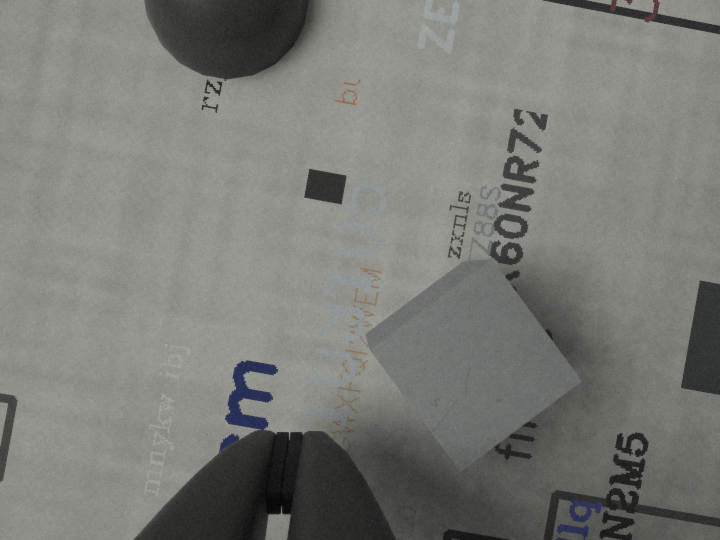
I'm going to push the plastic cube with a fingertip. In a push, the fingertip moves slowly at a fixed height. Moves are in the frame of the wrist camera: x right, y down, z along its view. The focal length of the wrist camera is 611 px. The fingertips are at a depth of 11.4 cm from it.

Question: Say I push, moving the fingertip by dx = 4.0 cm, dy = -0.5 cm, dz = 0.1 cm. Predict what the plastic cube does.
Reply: It slides, and turns counterclockwise by about 50° (seen from above).
